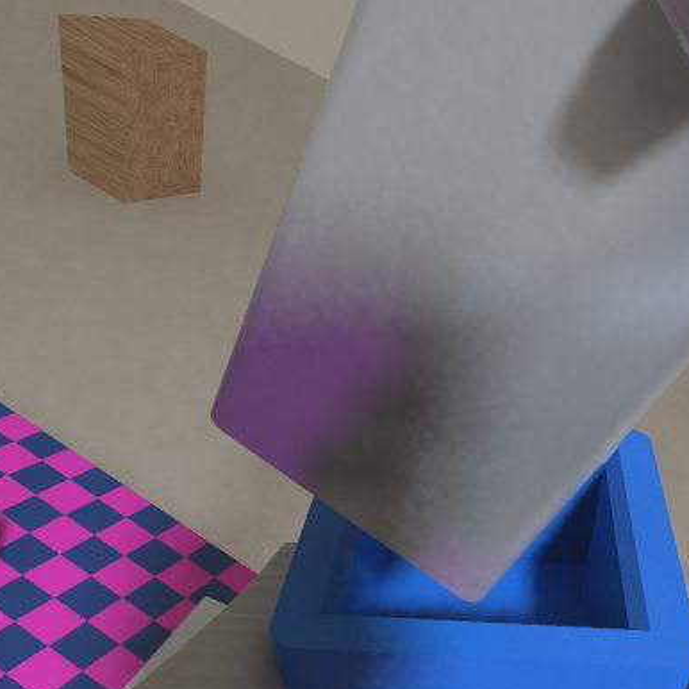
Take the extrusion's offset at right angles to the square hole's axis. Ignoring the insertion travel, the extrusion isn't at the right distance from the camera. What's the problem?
It's too close to the camera.

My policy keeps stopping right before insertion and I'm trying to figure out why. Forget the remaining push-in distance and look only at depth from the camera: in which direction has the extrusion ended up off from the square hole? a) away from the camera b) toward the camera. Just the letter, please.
b

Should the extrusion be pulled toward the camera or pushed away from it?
pushed

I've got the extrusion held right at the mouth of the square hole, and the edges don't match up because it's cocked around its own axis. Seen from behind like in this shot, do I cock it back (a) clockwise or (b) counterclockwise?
b

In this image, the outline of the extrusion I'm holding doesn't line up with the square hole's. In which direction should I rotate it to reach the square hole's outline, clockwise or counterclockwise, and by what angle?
Counterclockwise, 17°.

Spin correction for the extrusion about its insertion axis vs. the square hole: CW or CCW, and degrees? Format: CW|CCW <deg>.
CCW 17

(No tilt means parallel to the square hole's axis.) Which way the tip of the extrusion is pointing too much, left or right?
It points too much to the left.

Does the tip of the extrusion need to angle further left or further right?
Further right

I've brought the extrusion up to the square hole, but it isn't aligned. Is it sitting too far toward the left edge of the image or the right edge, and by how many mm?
The left edge, 9.4 mm

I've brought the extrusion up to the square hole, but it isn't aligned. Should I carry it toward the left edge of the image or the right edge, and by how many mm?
The right edge, 9.4 mm

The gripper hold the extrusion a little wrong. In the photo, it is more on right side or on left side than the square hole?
Left side

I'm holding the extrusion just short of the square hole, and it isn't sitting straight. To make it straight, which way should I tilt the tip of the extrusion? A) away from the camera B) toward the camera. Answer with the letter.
B

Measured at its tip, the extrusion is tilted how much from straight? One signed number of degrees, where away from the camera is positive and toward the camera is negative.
+4°
